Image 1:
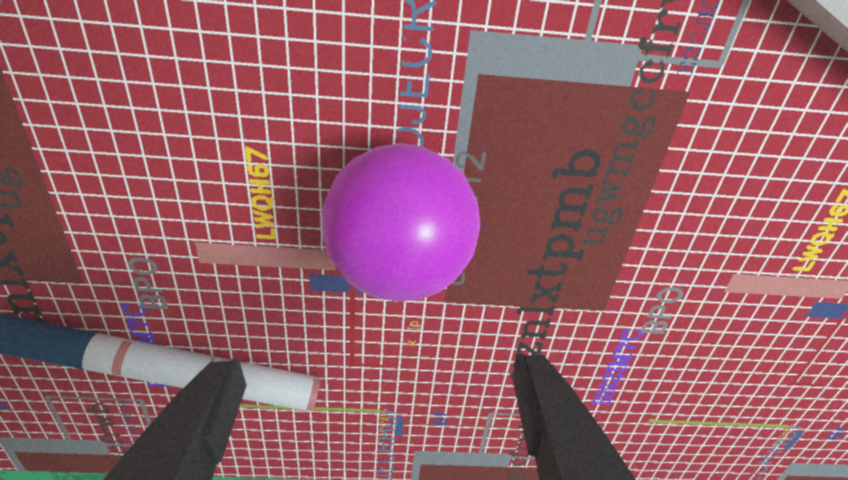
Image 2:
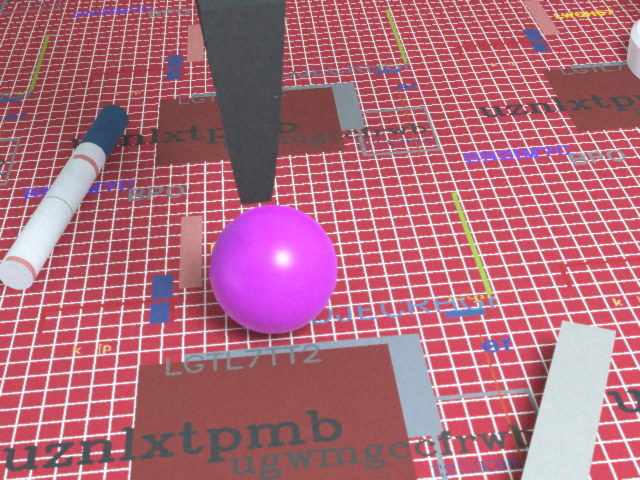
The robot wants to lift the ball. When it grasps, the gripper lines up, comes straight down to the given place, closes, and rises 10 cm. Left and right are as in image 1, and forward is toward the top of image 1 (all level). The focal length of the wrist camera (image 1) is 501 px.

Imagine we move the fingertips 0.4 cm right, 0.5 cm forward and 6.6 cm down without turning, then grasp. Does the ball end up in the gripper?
Yes

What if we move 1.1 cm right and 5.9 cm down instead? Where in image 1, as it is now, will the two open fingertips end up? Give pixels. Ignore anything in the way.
(324, 237) and (518, 233)

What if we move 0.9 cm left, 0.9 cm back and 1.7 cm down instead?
(234, 345) and (469, 340)

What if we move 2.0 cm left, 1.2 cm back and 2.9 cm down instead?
(211, 325) and (428, 321)

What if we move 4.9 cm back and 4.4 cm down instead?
(302, 366) and (480, 362)
